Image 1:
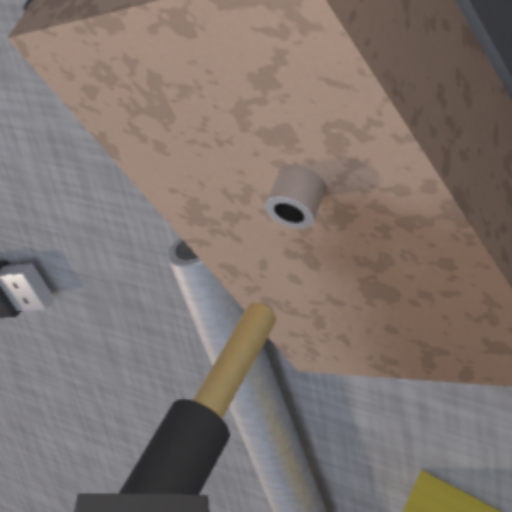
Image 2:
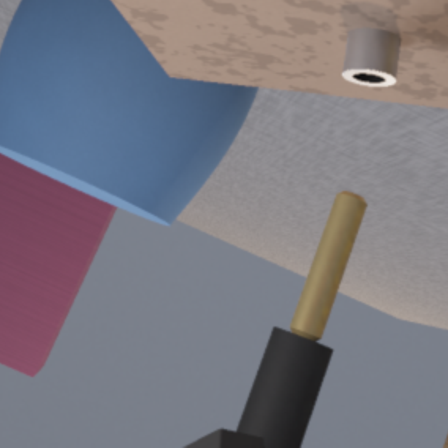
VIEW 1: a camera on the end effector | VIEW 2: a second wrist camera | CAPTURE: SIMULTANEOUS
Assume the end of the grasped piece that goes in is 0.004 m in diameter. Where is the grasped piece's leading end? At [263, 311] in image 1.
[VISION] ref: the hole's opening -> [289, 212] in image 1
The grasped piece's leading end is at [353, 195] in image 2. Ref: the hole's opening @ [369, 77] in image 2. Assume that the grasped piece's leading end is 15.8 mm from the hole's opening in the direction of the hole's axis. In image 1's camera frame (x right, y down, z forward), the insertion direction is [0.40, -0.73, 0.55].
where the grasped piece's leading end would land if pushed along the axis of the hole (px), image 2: [369, 73]
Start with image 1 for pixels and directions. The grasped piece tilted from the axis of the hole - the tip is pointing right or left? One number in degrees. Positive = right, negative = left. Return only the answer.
6.6
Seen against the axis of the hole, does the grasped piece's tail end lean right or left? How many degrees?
6.6° left
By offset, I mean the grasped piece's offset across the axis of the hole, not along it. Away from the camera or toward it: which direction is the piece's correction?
Away from the camera.
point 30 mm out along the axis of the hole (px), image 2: [338, 314]
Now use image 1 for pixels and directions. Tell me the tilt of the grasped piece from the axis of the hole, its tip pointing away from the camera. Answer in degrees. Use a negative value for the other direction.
9.5
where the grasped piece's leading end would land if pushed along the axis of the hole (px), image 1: [302, 212]
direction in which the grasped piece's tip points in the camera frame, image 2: [0.35, -0.90, 0.26]
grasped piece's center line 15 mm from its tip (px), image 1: [211, 401]
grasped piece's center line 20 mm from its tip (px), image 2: [297, 354]
